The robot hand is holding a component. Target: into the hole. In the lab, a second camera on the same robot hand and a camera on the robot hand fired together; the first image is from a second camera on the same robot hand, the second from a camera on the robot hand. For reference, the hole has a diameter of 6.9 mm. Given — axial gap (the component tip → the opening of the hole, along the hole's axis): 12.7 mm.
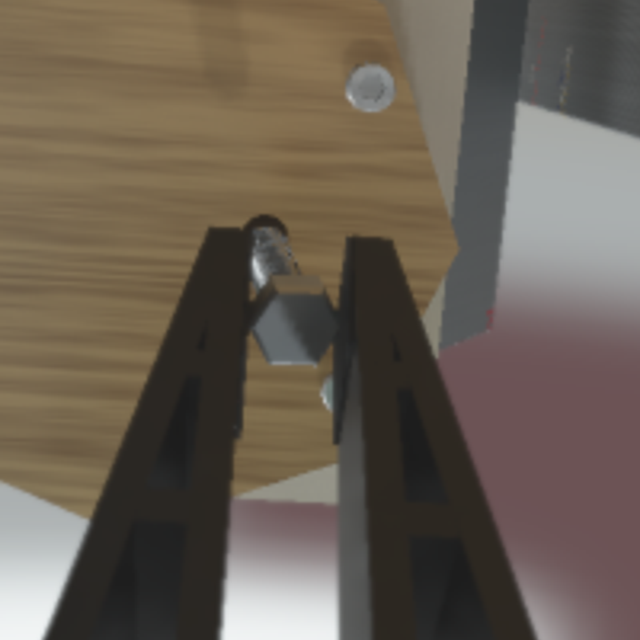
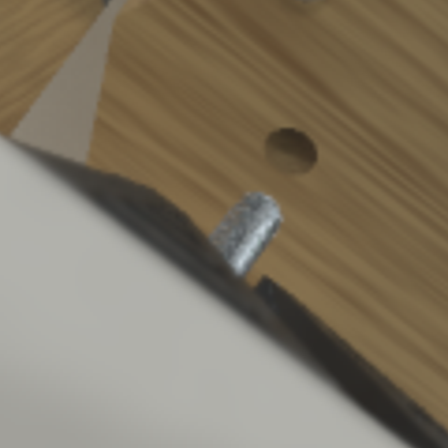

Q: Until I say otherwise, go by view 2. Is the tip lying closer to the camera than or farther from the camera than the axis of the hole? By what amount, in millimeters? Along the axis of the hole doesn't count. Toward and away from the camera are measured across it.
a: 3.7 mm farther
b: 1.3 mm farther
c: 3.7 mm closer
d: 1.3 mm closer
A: b

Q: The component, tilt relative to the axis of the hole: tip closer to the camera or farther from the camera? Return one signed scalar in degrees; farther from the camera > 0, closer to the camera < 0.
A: 8
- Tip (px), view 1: (264, 247)
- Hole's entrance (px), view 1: (264, 238)
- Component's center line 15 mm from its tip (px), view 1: (280, 287)
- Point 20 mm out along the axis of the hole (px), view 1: (264, 269)
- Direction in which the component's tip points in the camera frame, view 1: [-0.16, -0.37, 0.92]
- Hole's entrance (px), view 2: (290, 152)
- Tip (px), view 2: (258, 214)
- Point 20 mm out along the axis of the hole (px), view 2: (247, 242)
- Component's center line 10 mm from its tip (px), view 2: (232, 249)
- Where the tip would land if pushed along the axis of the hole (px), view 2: (284, 158)
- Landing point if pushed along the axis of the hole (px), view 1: (264, 229)

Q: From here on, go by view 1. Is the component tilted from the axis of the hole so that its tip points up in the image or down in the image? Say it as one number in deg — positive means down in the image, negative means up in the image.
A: -7

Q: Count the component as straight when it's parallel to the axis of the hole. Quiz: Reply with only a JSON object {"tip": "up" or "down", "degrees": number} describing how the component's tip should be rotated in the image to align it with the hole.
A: {"tip": "down", "degrees": 7}

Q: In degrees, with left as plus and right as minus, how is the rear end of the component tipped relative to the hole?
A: -7°

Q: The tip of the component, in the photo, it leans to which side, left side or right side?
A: left
